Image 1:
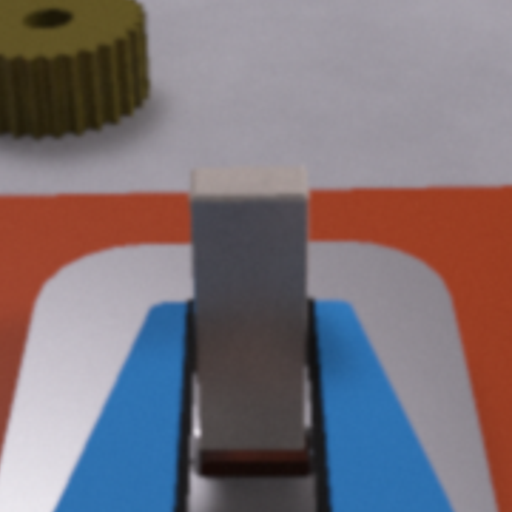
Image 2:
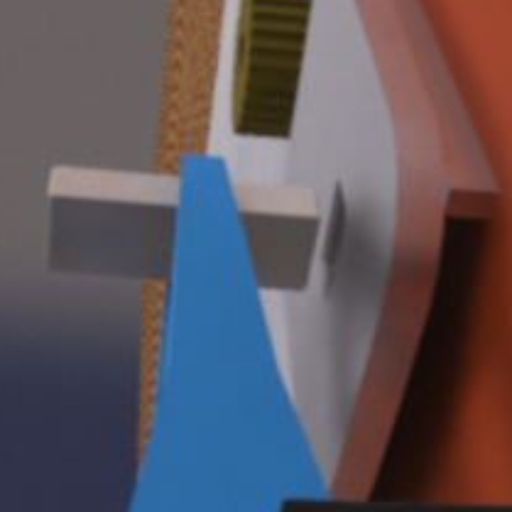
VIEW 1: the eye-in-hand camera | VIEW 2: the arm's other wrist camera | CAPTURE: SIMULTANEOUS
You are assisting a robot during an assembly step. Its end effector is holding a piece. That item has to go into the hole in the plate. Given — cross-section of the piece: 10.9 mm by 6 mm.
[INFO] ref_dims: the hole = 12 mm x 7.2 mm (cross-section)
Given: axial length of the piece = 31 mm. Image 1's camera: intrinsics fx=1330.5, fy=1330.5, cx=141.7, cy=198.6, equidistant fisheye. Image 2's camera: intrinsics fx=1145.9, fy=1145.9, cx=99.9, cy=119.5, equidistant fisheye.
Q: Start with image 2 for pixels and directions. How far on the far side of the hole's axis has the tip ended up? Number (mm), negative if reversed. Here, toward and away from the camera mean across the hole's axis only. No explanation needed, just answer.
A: 0
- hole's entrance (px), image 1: [255, 451]
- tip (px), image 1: [251, 433]
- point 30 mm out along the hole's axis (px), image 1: [252, 209]
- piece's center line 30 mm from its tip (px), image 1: [248, 186]
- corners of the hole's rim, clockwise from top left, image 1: [199, 430], [310, 428], [313, 473], [197, 474]
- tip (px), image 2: [311, 240]
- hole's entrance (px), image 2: [332, 240]
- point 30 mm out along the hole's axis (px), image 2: [74, 219]
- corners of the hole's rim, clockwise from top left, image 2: [338, 180], [345, 216], [326, 300], [320, 262]
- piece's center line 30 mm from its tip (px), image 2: [53, 218]
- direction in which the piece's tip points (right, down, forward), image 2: [1.00, 0.09, -0.02]
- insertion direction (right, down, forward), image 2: [1.00, 0.08, -0.02]
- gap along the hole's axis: 2 mm
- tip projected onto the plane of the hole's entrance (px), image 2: [331, 241]
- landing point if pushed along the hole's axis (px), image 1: [252, 450]
